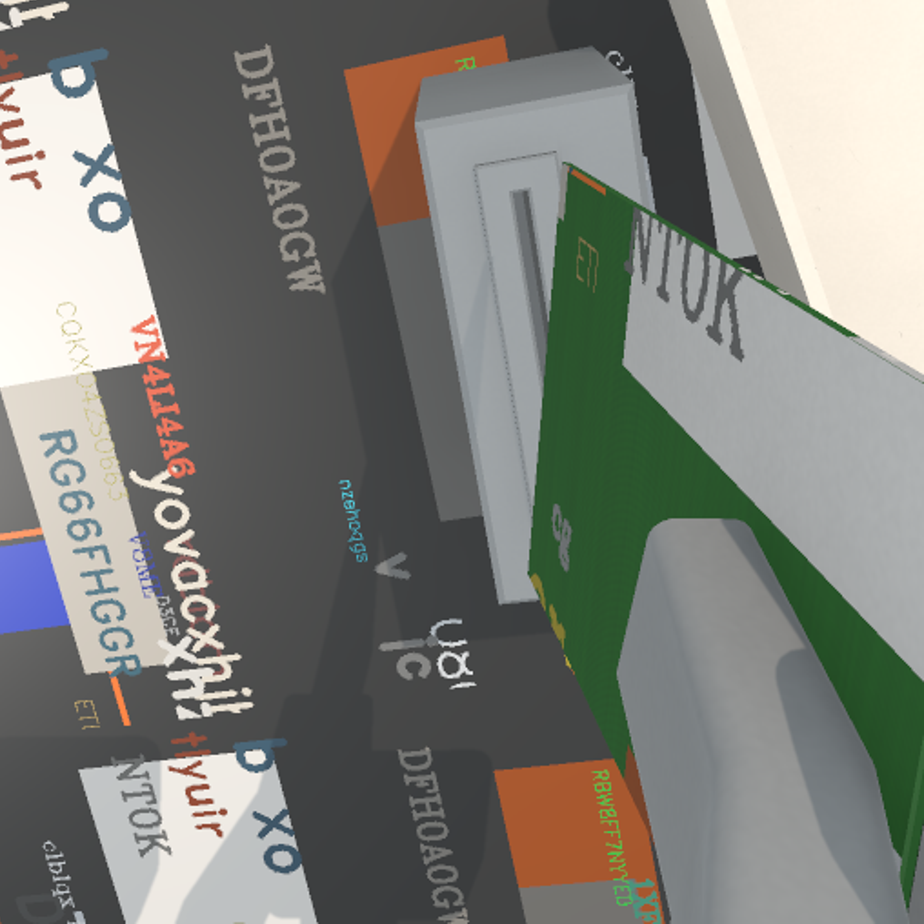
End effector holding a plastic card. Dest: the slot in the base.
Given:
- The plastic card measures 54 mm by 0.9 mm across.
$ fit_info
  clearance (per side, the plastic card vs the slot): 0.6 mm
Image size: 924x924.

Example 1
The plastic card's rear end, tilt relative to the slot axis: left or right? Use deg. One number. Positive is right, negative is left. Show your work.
Tip at (547, 376)
50 mm back along its center line: (687, 566)
If it were straight, that would be at (591, 582)
The difference has a component of 98.2 px right
At about 12.02 px/mm, that's 98.2 / 12.02 = 8.2 mm
Its rear end leans asin(8.2 / 50) = 9° that way, so its tip points left
Answer: 9
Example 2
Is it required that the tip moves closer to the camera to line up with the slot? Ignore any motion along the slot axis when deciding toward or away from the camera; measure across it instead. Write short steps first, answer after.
Tip at (547, 376), slot at (549, 375)
Gap along the axis ≈ 24.4 mm
Pushed straight in, it lands at (534, 316)
Its miss has a component of 61.0 px closer to the camera
Scale that way ≈ 6.54 px/mm
Offset = 61.0 / 6.54 = 9.3 mm
Answer: no
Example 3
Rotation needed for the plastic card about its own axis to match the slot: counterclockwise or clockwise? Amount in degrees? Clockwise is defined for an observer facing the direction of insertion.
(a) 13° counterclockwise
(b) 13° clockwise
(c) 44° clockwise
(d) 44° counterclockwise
a
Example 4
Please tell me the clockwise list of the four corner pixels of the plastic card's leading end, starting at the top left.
(560, 173), (568, 173), (535, 563), (528, 563)
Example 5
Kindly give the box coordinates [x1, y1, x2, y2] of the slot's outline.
[512, 193, 582, 544]
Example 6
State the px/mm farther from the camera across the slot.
6.5
